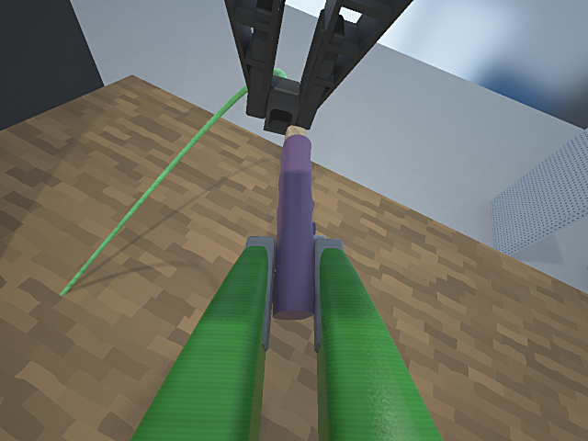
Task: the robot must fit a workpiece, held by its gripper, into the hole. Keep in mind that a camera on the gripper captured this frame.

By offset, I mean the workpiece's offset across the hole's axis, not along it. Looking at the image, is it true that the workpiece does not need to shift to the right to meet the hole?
Yes
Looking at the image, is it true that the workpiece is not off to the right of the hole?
No
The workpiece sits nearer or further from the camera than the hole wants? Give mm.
Further, 2.3 mm.
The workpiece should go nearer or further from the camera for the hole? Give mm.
Nearer, 2.3 mm.
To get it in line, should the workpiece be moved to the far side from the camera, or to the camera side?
To the camera side, 2.3 mm.
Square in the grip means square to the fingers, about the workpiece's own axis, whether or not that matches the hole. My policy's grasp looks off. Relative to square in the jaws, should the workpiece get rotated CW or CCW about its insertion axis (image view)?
CCW
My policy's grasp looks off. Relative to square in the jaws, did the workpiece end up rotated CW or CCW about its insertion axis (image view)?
CW
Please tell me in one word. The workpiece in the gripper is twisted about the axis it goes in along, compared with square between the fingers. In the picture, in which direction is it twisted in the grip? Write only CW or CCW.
CW
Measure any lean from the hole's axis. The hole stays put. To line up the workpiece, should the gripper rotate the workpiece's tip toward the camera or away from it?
Rotate the tip 7.1° away from the camera.
